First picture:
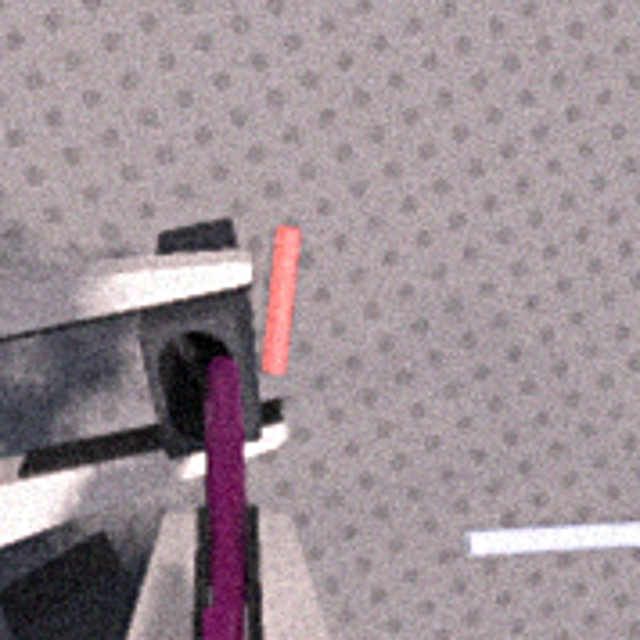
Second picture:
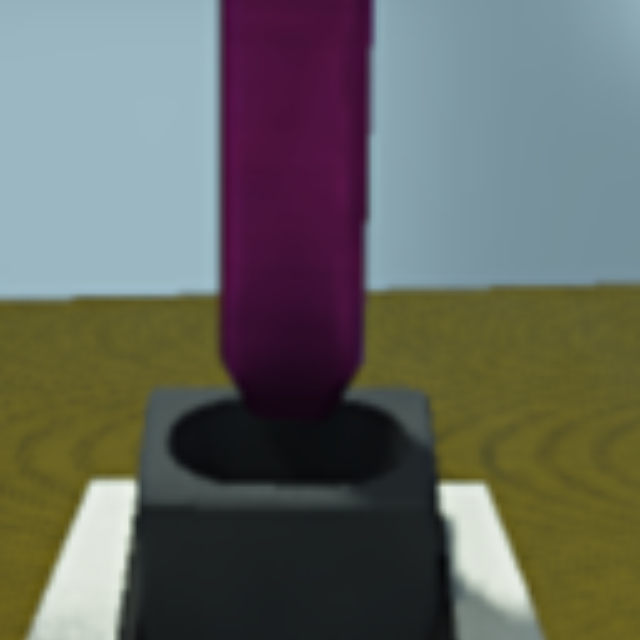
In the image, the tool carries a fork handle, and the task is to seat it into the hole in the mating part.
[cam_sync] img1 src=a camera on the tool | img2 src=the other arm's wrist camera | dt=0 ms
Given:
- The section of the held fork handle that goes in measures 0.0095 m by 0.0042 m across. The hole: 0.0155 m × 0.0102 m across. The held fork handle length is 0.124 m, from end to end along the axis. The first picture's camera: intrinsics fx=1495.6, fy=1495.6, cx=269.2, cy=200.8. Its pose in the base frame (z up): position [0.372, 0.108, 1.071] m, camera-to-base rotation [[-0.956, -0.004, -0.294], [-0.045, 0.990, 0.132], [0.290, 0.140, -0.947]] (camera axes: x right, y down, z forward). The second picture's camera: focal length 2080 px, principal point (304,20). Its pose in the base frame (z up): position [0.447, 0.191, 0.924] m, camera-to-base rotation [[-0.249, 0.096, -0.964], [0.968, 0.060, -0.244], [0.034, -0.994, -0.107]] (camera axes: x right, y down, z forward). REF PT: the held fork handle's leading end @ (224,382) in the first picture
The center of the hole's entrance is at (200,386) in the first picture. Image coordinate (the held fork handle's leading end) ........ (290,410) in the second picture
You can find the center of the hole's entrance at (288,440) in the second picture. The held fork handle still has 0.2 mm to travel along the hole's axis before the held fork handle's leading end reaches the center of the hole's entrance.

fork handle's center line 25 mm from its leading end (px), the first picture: (225,446)
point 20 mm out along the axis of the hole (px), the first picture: (197,436)
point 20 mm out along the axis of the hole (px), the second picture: (290,154)
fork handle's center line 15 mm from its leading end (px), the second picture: (293,202)
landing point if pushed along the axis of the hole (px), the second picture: (290,412)
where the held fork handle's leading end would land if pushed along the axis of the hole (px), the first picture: (224,382)

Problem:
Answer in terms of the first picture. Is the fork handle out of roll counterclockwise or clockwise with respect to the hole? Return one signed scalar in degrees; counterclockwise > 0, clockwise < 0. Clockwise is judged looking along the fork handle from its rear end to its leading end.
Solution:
-6

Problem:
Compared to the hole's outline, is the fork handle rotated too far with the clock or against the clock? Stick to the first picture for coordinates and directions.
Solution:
with

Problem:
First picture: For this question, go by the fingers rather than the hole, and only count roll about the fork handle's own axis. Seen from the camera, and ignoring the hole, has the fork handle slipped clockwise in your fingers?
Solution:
No

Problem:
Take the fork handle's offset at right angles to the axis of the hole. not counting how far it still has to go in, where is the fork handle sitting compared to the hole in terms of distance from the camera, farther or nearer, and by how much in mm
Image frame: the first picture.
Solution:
nearer, 0.7 mm

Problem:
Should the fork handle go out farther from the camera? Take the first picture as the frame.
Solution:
Yes

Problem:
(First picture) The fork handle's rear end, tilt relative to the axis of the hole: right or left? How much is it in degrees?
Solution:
0°

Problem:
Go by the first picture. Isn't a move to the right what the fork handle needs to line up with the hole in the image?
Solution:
No

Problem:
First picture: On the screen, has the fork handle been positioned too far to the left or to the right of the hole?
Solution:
It has been positioned too far to the right.

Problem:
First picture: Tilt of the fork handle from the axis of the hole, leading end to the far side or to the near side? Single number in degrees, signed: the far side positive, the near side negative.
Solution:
0
